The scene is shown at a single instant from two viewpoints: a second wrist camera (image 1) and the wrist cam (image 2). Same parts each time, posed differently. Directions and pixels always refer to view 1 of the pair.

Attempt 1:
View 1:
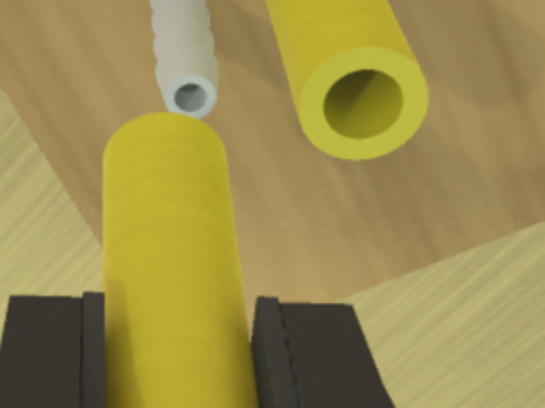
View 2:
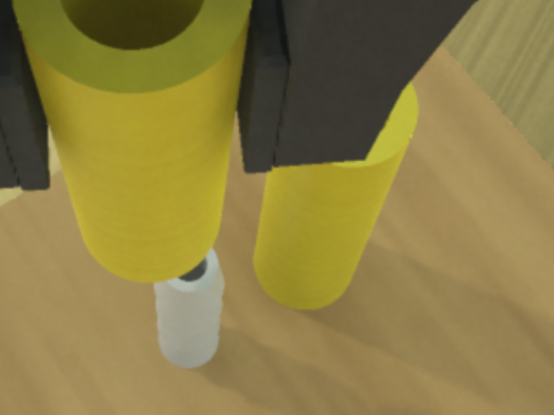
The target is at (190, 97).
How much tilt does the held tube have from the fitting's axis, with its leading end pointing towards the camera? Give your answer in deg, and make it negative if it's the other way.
5.5
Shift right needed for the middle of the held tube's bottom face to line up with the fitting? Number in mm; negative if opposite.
3.5
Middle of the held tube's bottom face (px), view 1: (164, 160)

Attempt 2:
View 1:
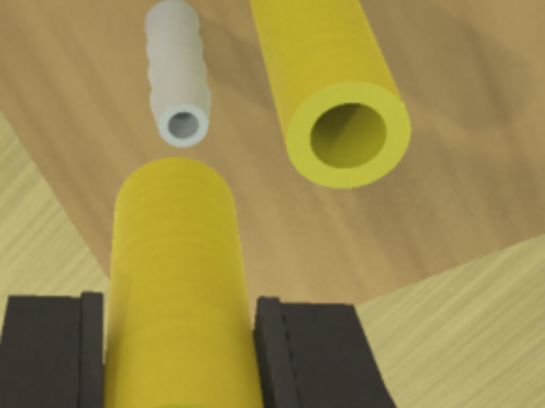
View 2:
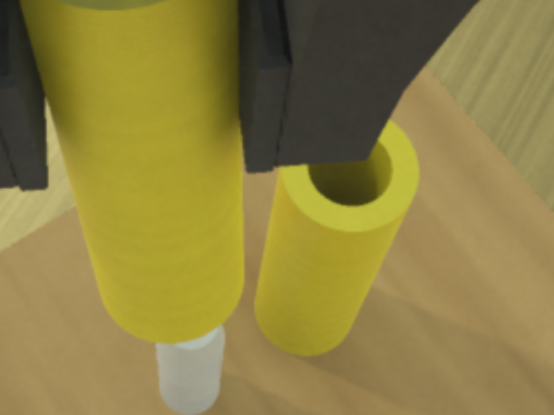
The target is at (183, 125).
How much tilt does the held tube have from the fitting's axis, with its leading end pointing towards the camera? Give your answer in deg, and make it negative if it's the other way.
-8.0
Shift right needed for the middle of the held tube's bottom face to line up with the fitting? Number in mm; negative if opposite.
1.9
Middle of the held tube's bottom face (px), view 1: (174, 211)

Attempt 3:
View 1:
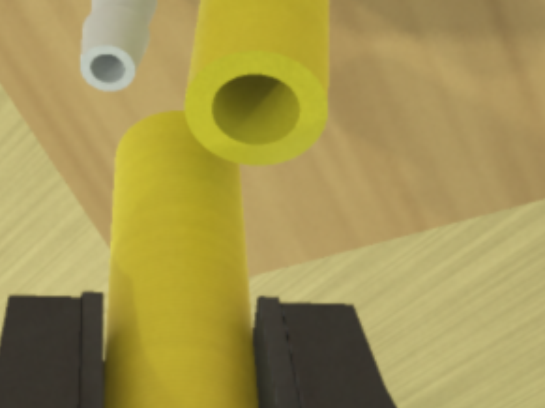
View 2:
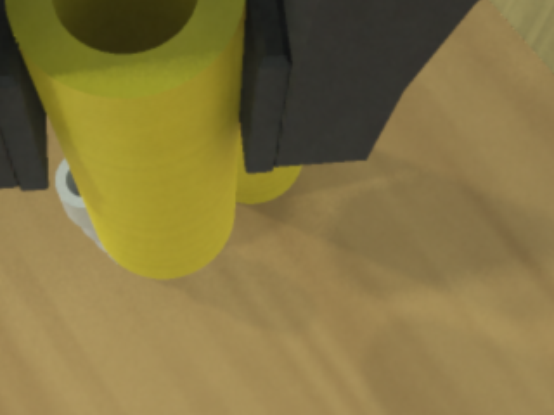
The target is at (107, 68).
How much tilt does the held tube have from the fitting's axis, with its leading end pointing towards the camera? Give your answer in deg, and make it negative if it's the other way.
-2.4
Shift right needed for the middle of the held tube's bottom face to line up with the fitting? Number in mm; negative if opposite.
-8.9
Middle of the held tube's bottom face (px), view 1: (177, 159)
